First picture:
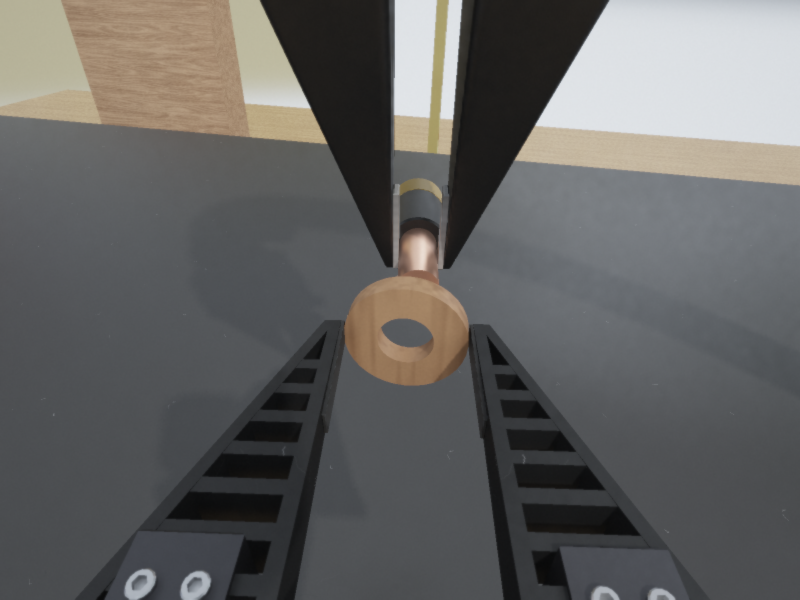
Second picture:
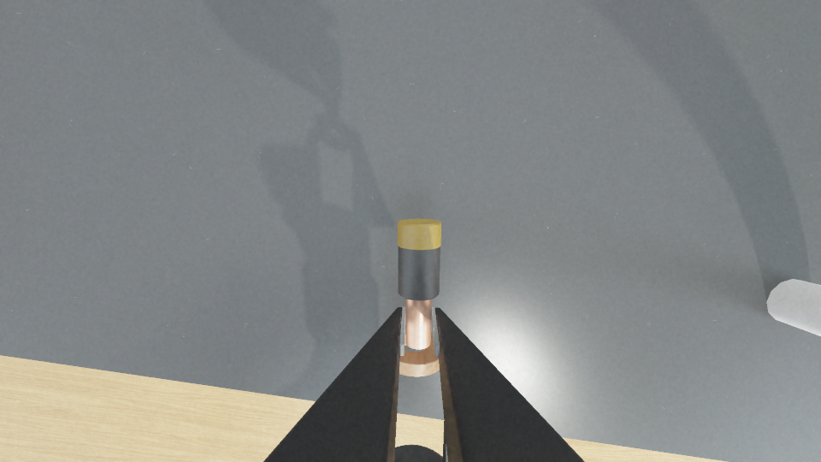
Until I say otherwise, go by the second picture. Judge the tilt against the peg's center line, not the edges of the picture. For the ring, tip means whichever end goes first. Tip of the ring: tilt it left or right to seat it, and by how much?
Left by 6°
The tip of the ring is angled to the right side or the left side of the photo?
It is angled to the right side.
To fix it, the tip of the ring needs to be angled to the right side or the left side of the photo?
It needs to be angled to the left side.
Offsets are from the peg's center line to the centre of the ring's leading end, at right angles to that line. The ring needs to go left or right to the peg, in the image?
Right
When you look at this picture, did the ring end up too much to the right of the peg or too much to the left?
left
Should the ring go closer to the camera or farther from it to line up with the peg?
Closer
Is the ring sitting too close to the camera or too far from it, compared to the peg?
Too far
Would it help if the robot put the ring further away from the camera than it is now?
No
